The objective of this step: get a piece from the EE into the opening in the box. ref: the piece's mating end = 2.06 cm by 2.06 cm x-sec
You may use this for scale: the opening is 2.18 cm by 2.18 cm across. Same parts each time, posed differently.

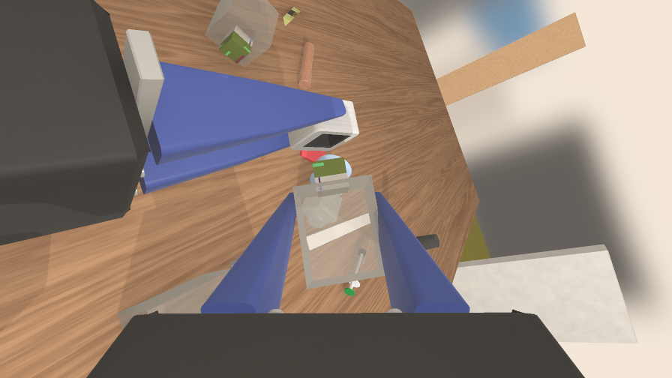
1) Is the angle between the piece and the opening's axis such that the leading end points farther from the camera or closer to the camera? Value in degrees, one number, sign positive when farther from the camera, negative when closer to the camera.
3
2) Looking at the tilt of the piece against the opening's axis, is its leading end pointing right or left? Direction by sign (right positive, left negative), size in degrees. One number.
2
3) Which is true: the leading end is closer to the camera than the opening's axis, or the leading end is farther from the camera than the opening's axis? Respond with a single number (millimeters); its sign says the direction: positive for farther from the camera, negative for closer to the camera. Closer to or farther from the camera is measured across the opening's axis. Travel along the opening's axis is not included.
2.0
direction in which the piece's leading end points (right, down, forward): [-0.16, -0.97, 0.19]
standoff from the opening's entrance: 14.9 mm

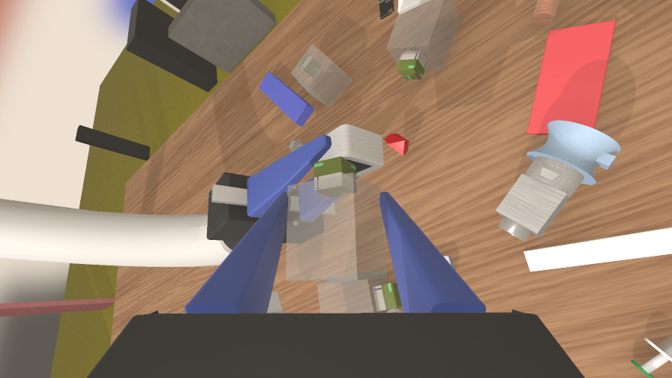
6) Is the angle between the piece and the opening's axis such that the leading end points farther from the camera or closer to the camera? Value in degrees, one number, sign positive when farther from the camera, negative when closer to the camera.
0
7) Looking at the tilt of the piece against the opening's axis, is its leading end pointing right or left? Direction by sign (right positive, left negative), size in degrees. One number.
0
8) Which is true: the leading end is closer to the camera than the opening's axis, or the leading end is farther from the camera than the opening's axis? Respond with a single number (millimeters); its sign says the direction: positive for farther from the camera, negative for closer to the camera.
-9.5
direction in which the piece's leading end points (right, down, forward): [-0.02, -0.96, 0.27]
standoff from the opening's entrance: 0.2 mm

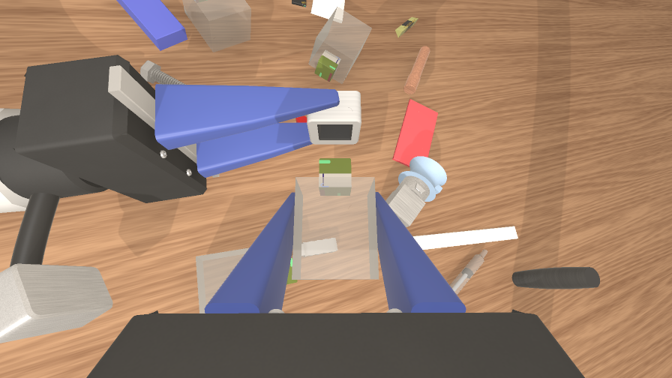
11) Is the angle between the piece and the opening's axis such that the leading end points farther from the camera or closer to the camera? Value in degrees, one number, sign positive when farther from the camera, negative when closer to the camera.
0
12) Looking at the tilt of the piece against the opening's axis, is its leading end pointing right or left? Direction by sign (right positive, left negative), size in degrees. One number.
0
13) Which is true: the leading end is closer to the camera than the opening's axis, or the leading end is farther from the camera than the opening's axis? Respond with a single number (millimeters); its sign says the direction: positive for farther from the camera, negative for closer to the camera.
0.0
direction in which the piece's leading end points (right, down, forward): [0.00, -0.96, 0.28]
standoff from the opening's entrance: 23.4 mm

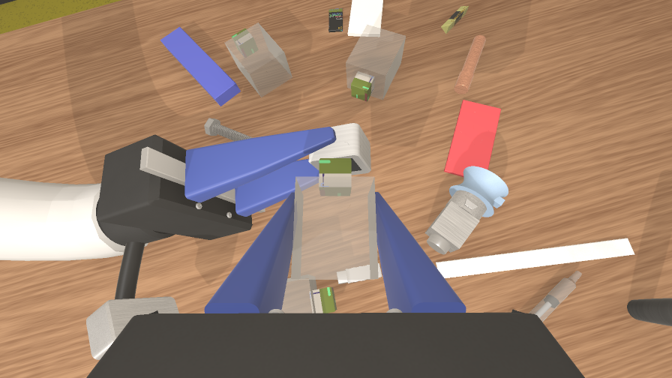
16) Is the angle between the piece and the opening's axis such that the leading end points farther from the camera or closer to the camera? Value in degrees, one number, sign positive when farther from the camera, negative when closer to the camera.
0
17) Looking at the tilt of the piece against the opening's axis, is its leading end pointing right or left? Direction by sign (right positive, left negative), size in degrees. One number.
0
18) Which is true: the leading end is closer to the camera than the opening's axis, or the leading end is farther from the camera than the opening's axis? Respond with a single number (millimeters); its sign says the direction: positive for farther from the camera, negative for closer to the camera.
-5.4
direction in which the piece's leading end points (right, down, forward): [0.00, -0.96, 0.30]
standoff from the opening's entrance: 0.1 mm

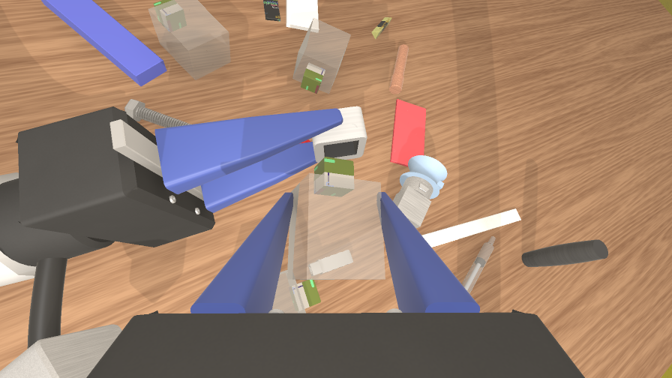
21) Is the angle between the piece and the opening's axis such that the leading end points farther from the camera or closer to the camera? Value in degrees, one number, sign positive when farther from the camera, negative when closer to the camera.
1
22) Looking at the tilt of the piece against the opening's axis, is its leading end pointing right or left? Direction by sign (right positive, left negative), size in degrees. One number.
9
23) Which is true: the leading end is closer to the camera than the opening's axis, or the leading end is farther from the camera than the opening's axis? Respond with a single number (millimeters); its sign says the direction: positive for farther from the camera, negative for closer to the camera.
-2.8
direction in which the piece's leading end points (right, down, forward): [0.00, -0.96, 0.28]
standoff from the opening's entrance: 10.1 mm

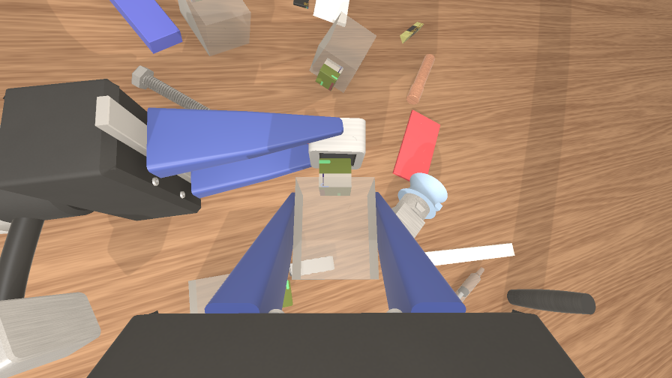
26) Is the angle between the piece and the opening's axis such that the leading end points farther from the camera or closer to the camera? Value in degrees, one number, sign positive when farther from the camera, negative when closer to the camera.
2
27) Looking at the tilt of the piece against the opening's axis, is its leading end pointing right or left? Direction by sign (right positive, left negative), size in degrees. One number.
-1
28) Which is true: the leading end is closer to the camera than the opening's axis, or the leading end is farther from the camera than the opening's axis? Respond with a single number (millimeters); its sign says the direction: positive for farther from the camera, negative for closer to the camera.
3.0
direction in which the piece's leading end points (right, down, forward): [0.00, -0.96, 0.28]
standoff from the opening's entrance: 1.7 mm

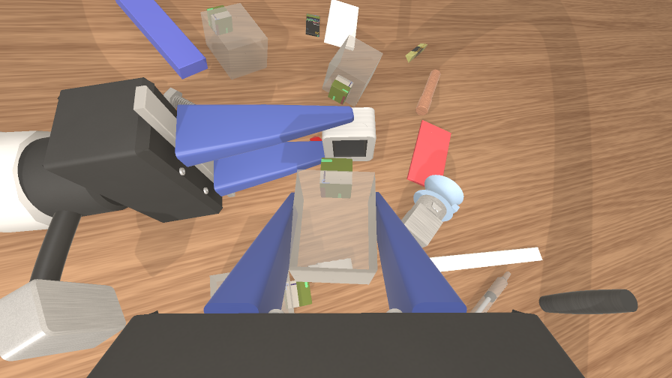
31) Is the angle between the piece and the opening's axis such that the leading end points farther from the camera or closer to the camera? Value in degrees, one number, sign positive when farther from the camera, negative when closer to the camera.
6
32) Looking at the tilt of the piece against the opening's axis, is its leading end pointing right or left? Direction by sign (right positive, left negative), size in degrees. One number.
2
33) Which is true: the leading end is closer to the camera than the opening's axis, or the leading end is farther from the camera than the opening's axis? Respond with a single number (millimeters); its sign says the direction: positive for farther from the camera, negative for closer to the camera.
1.1
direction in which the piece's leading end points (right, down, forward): [0.04, -0.89, 0.46]
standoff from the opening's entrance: 12.6 mm

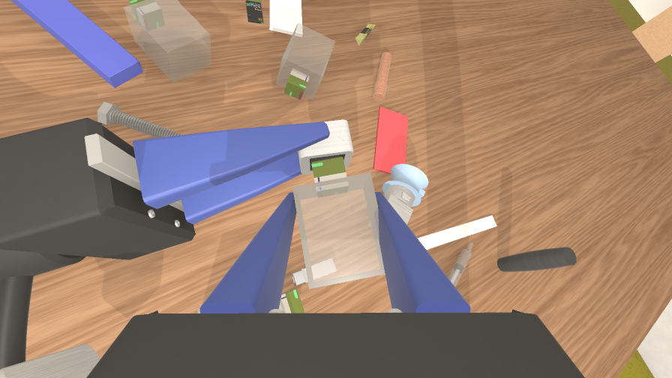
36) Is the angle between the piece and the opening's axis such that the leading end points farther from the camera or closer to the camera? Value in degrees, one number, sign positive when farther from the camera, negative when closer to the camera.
-3
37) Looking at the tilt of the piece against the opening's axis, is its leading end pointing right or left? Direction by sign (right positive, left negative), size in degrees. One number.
-1
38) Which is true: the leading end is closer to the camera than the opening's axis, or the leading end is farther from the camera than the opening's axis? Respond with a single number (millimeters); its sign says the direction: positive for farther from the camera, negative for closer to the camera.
-5.7
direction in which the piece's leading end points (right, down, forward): [-0.19, -0.96, 0.21]
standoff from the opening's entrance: 3.0 mm
